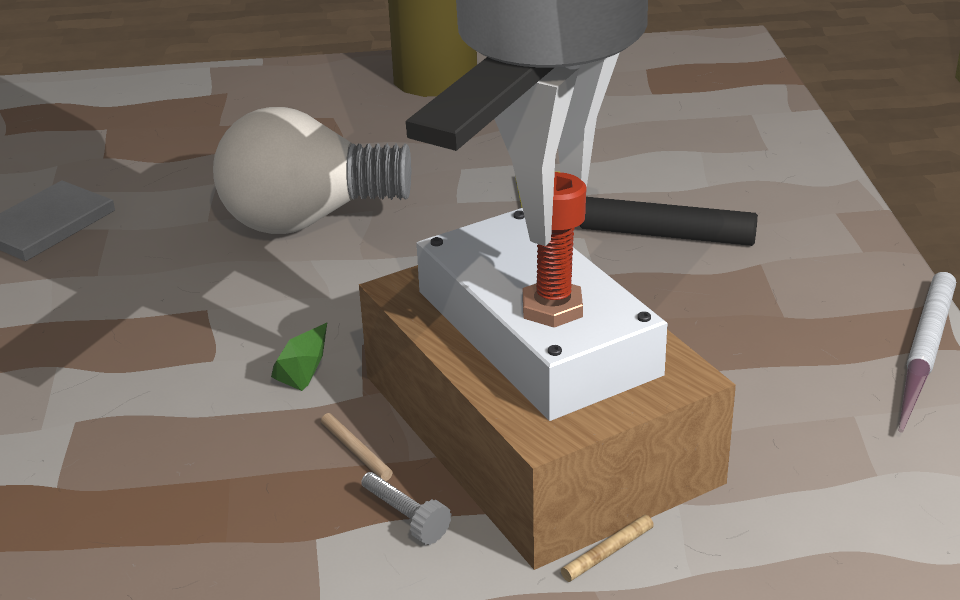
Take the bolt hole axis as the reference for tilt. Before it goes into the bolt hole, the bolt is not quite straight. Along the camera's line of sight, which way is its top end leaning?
Away from the camera

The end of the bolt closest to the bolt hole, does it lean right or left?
It leans left.

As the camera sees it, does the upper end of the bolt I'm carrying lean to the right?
Yes

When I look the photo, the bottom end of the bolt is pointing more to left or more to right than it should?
left
